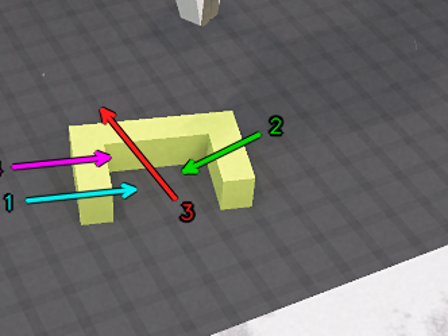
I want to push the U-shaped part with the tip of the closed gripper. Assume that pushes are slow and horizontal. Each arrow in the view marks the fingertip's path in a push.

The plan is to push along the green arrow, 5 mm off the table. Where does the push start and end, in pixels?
From (258, 134) to (184, 171)

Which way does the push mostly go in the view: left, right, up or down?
left

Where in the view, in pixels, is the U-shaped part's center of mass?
(157, 157)

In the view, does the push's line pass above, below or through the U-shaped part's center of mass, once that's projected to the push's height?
Below it

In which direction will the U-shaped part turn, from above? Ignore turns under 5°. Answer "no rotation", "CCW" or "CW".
CW
